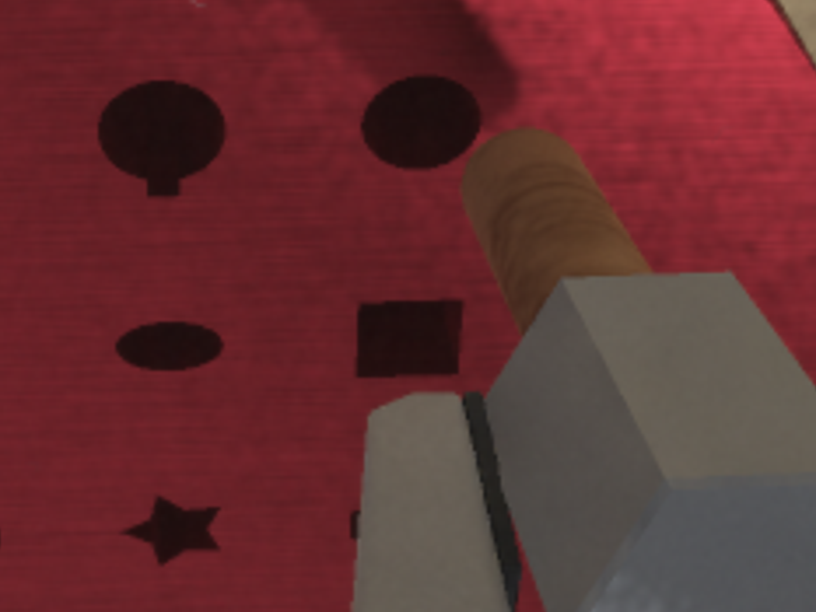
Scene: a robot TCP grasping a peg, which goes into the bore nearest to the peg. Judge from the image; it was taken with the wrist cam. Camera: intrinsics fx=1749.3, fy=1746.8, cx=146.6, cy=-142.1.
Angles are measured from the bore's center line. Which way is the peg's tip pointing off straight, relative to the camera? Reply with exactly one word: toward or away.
away
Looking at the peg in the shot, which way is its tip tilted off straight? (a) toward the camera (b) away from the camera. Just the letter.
b
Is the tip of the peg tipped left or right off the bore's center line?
Left
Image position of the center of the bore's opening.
(421, 123)
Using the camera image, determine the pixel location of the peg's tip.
(523, 186)
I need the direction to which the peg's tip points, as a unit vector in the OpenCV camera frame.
[-0.01, -0.23, 0.97]
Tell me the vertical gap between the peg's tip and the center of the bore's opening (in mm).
11.4
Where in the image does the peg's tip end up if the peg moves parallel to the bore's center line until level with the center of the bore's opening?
(501, 114)
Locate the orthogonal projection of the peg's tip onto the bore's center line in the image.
(438, 195)
